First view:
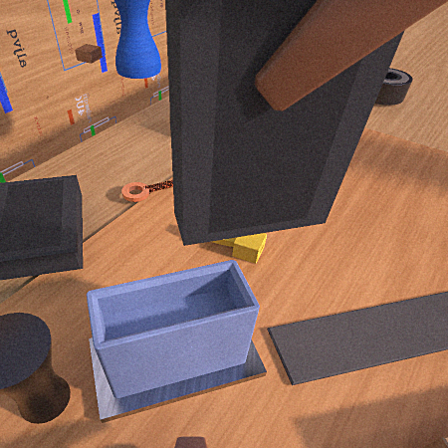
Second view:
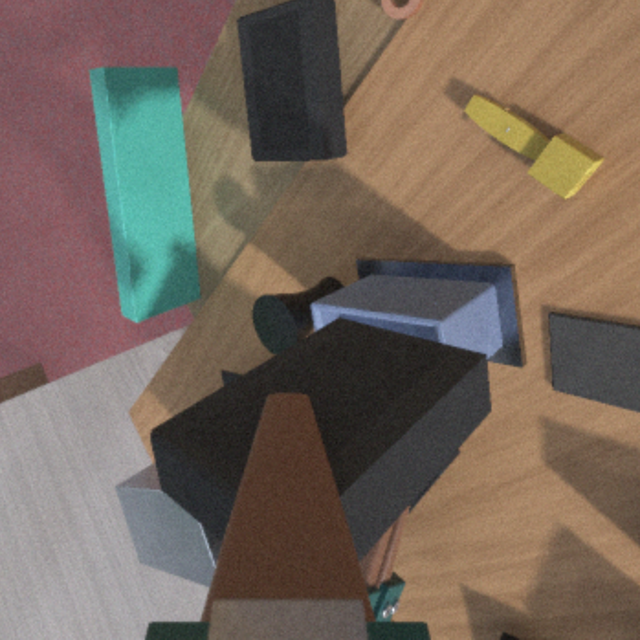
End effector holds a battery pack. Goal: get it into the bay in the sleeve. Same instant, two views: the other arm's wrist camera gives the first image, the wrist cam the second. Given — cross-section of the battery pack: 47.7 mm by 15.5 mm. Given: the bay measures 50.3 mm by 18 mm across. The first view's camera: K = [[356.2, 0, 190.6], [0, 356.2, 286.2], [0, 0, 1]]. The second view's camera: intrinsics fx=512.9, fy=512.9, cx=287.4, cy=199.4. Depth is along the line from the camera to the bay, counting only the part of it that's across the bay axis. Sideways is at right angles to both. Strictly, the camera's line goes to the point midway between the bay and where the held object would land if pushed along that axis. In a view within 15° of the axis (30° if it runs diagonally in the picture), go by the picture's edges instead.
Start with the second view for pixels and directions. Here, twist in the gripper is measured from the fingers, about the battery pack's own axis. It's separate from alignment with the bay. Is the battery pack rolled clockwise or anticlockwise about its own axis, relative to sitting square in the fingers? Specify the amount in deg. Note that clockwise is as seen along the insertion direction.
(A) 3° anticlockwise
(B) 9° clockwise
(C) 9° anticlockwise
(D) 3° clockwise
C
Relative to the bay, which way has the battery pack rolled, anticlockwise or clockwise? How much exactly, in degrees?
Clockwise, 4°
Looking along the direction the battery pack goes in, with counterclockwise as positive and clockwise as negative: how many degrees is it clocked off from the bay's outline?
-4°
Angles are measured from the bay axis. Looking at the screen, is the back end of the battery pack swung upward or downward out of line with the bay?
downward
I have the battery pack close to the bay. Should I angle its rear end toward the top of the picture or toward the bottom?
Top
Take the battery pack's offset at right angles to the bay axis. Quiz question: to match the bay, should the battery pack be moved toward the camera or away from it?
Away from it
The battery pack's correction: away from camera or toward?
Away from the camera.
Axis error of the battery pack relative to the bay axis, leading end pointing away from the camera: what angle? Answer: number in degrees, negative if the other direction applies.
-2
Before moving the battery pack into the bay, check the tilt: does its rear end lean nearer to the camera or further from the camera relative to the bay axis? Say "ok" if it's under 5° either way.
ok
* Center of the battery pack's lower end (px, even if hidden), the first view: (248, 220)
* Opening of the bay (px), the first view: (171, 299)
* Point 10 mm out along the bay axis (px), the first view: (170, 280)
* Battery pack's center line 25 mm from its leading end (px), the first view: (260, 154)
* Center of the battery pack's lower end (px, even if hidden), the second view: (409, 357)
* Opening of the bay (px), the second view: (372, 343)
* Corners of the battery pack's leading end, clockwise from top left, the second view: (345, 320), (484, 355), (488, 402), (350, 358)
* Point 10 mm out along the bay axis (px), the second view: (355, 354)
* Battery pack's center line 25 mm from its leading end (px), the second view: (354, 400)
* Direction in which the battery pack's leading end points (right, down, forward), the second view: [0.71, -0.23, 0.67]
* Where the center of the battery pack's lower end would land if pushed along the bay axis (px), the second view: (445, 330)
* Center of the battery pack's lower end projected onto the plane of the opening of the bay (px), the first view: (241, 263)
